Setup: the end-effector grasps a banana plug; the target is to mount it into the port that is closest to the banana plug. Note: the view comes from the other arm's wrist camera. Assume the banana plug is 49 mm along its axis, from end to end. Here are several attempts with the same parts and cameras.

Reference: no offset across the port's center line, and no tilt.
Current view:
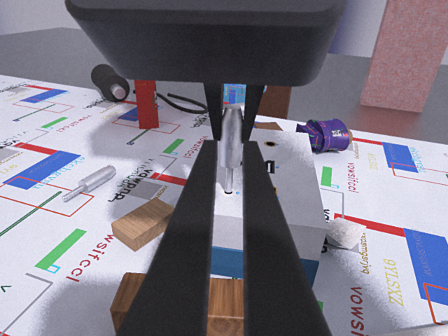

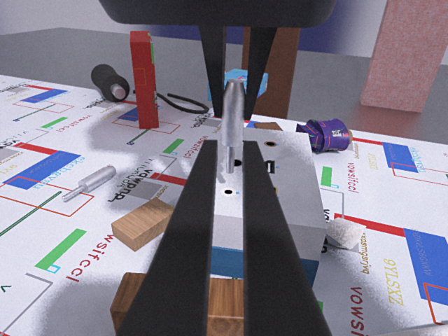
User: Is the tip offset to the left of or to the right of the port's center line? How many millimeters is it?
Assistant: right, 0.2 mm
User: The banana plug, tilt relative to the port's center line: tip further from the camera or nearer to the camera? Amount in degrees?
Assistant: 0 degrees

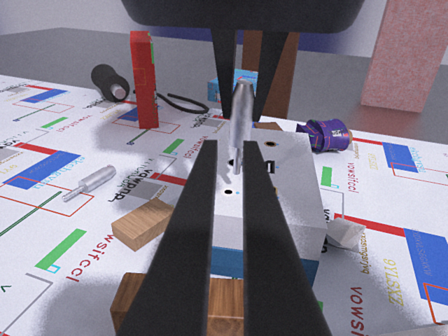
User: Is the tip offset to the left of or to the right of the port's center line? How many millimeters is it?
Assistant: right, 3.6 mm
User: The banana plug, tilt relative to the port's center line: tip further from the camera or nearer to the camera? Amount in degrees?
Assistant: 0 degrees
